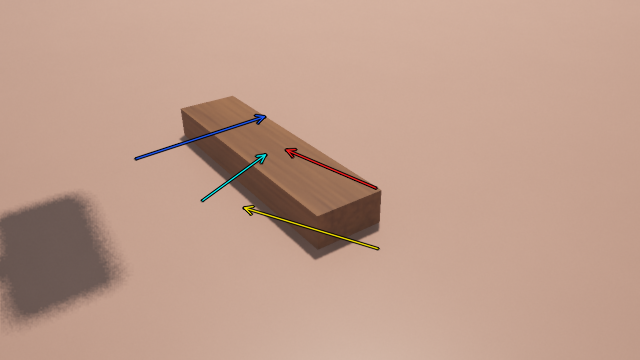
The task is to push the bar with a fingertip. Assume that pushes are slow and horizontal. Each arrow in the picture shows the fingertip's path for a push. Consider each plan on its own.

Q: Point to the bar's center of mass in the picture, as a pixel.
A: [267, 158]

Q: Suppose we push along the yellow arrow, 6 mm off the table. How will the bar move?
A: It slides, and turns clockwise by about 20° (seen from above).

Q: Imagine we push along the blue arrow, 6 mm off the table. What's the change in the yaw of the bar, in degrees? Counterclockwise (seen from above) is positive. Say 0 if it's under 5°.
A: -35
